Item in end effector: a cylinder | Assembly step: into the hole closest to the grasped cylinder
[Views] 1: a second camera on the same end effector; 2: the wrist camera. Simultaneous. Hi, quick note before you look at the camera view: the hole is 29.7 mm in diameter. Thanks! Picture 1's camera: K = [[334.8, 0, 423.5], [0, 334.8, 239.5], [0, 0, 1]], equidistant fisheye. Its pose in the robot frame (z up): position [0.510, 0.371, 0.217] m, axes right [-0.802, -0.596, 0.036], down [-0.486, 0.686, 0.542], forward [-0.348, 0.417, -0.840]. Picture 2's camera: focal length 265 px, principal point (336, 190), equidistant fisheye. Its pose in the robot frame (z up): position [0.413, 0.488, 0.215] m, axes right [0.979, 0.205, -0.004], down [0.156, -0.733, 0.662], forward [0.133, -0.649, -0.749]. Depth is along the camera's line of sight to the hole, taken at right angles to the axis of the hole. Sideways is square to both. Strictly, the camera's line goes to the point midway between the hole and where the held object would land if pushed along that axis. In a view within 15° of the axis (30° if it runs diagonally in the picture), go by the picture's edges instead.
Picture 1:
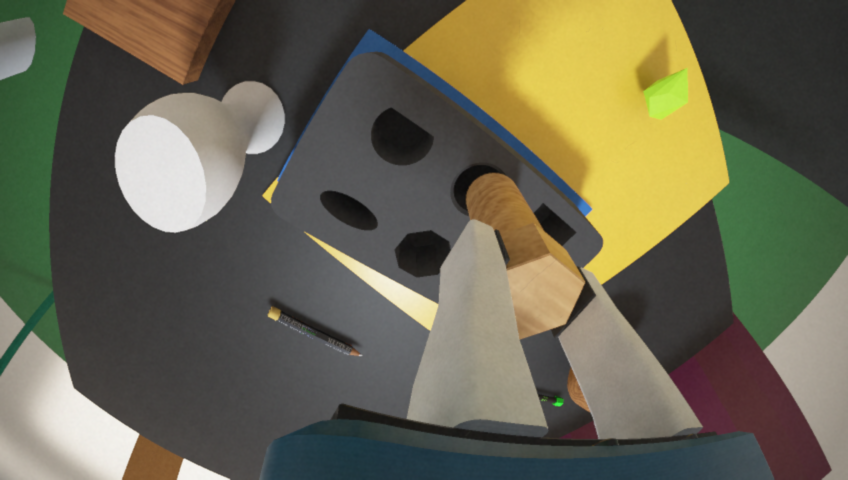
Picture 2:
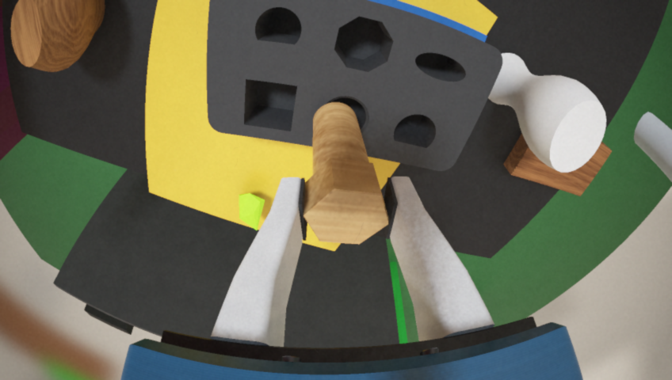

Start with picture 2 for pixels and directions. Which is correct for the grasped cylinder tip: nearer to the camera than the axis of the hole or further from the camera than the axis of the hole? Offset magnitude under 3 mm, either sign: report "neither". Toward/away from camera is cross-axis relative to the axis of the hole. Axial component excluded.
neither

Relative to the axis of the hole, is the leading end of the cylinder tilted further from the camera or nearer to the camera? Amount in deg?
nearer, 1.3°

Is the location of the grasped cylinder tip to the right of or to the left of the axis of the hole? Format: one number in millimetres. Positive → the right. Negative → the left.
-6.8
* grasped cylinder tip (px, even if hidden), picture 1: (492, 197)
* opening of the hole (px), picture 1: (480, 191)
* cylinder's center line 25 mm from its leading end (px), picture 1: (500, 217)
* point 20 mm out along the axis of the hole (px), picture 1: (487, 207)
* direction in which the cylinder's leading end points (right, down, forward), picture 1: [0.02, -0.50, 0.87]
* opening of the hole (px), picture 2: (344, 118)
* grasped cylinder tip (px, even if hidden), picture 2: (334, 120)
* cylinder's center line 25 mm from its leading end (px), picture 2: (337, 140)
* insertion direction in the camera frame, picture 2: [0.00, -0.66, 0.75]
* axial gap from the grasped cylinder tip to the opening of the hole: 2.6 mm
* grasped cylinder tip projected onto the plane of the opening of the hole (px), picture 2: (334, 119)
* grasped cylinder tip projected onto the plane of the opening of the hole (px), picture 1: (491, 195)

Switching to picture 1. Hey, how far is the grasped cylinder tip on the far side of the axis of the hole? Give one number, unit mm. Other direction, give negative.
5.1
